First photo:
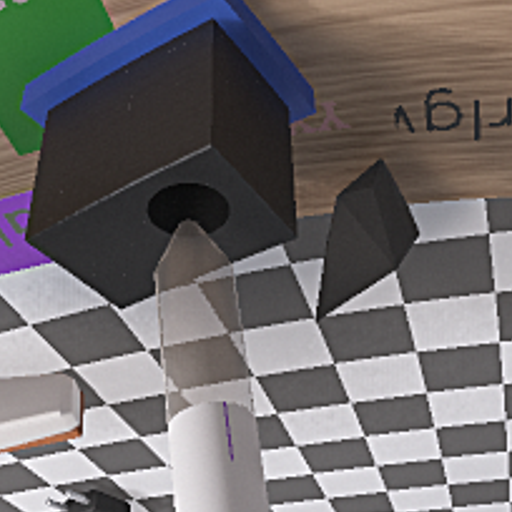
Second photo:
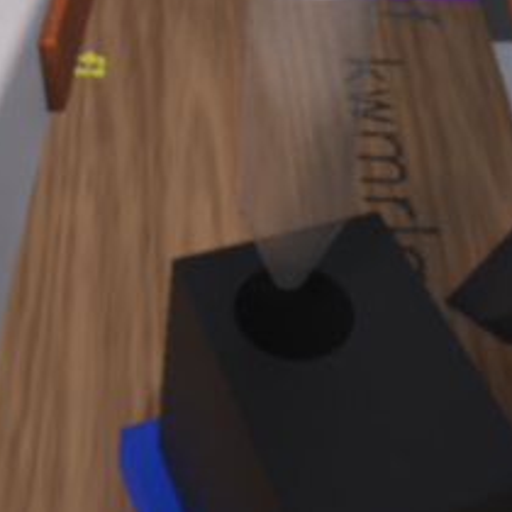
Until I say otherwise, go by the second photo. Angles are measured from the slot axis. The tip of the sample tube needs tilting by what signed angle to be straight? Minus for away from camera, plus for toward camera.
-6.2°
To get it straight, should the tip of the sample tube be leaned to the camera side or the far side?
Lean it 6.2° to the far side.
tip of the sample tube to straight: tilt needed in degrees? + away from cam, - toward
+6.2°
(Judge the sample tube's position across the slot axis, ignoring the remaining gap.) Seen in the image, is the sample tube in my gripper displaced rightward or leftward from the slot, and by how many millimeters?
Leftward, 2 mm
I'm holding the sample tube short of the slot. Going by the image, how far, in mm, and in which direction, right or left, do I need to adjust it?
2 mm, right
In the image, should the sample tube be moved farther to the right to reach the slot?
Yes
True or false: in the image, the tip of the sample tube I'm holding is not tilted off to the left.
True
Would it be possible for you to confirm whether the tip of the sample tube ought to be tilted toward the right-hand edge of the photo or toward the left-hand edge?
It ought to be tilted toward the left-hand edge.
